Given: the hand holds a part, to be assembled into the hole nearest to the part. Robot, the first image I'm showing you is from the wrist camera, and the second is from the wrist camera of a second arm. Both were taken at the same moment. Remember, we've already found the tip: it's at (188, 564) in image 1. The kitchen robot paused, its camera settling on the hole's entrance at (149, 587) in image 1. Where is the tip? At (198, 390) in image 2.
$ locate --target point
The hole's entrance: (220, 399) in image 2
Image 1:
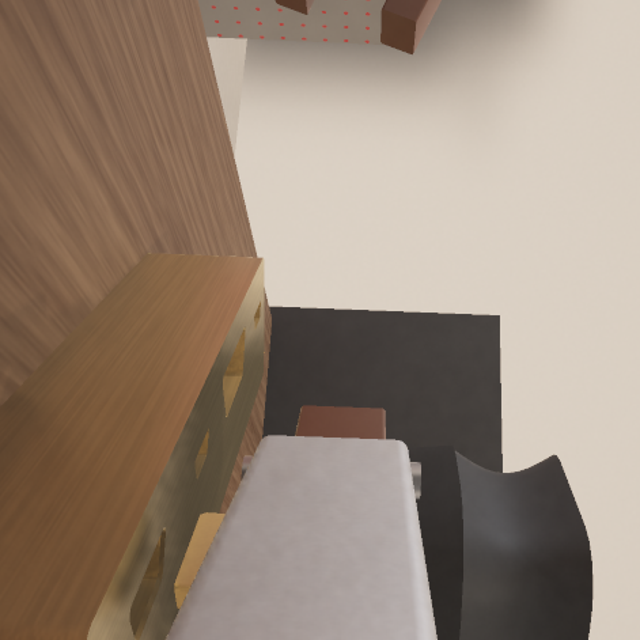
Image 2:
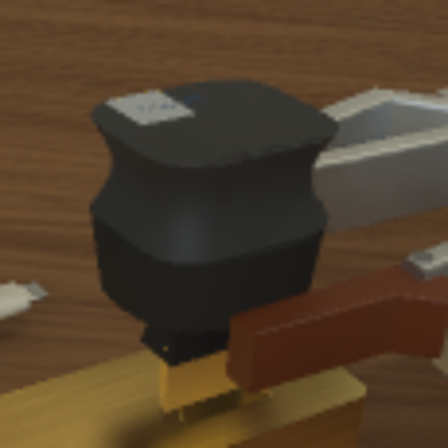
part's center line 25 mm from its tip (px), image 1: (328, 573)
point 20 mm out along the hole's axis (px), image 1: (266, 591)
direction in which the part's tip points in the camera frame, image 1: [-1.00, -0.07, -0.02]
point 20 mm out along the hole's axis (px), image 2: (226, 329)
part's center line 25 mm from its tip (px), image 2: (204, 297)
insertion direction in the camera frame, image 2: [-0.03, 0.79, 0.61]
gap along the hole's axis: 5.2 mm
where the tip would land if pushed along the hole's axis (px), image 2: (197, 408)
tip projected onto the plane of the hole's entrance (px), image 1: (158, 563)
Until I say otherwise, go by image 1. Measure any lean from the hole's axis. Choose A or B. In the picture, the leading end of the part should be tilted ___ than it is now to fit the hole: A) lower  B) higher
A
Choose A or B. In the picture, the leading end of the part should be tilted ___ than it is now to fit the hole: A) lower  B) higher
A
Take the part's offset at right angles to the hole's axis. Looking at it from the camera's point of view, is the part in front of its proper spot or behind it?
behind
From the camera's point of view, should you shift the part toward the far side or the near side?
The near side
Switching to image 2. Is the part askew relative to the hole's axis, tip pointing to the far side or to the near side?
near side
